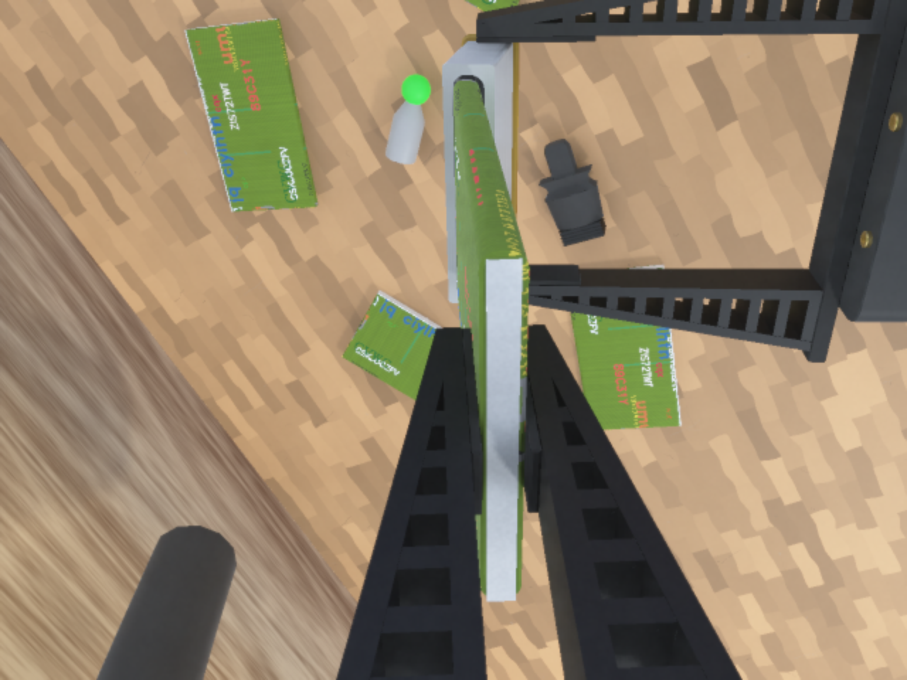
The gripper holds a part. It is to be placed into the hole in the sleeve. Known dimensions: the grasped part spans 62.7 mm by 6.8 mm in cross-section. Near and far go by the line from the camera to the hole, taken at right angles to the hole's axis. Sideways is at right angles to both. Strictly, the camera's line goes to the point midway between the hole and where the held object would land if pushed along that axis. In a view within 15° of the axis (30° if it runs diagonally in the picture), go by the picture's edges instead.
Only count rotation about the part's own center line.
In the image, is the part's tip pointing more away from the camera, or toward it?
Away

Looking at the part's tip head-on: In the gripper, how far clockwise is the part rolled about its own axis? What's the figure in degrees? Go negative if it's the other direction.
0.0
